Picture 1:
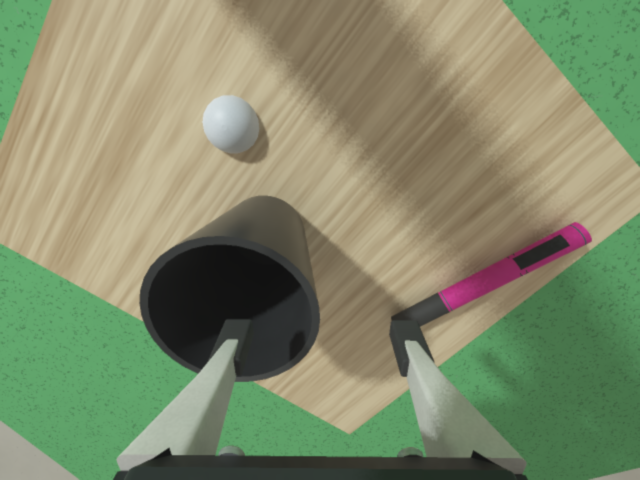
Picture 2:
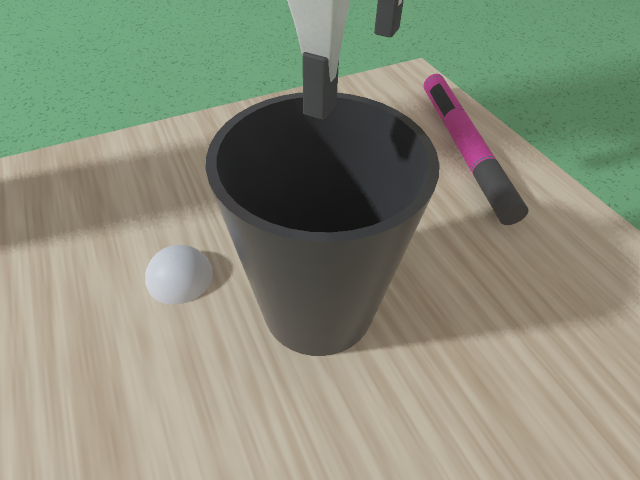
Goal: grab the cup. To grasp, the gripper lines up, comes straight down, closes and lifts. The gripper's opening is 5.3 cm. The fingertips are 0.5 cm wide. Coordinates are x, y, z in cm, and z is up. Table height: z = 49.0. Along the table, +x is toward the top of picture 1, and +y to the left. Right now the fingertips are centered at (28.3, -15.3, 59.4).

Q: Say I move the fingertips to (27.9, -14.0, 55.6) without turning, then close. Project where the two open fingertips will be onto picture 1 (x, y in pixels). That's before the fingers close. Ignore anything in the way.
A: (241, 282) and (346, 282)

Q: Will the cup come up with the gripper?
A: Yes.

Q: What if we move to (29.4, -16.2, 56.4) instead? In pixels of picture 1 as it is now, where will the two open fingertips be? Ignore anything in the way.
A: (282, 263) and (396, 264)

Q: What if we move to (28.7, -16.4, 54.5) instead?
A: (291, 258) and (392, 258)

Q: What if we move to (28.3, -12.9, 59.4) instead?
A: (189, 326) and (325, 327)

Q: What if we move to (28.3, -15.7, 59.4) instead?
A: (262, 327) and (398, 327)
